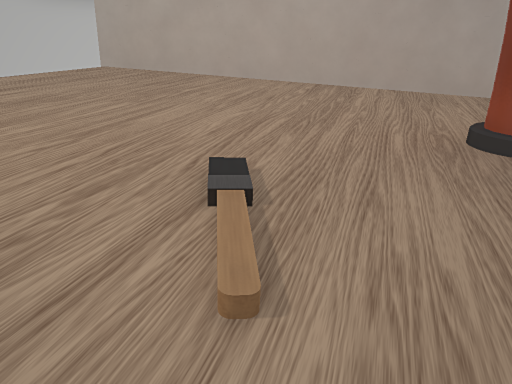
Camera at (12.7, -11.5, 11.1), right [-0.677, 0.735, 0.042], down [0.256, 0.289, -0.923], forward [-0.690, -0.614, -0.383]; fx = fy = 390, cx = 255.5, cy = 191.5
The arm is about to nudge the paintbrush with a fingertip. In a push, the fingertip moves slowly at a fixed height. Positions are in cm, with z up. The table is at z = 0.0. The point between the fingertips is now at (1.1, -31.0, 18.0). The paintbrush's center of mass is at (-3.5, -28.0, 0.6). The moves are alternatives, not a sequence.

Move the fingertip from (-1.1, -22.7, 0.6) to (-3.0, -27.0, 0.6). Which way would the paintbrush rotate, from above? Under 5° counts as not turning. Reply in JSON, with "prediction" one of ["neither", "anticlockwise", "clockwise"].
{"prediction": "clockwise"}

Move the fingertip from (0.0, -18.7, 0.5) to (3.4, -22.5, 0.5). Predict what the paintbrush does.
It slides, and turns clockwise by about 15° (seen from above).

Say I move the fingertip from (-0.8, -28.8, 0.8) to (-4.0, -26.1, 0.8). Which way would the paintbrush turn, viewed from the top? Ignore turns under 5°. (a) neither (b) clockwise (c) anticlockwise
c

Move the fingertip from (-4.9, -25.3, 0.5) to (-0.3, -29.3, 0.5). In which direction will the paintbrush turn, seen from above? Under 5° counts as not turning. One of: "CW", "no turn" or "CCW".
CW

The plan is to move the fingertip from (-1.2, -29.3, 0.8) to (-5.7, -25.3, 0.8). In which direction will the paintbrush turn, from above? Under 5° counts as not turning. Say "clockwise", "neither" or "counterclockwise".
counterclockwise

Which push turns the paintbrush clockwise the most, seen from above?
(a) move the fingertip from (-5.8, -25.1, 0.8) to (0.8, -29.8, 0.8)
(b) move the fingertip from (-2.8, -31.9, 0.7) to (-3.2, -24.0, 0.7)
(a)

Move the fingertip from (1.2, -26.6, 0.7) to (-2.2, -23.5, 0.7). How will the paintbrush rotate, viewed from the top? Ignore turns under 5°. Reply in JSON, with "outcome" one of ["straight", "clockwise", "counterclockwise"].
{"outcome": "counterclockwise"}

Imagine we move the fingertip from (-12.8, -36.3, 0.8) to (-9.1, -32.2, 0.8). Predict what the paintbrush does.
It slides along with almost no turn.

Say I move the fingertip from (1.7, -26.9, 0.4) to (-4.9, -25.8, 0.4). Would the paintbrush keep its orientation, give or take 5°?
No

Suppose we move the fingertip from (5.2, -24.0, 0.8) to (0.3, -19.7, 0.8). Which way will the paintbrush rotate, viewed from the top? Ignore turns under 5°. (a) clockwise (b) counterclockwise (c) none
b
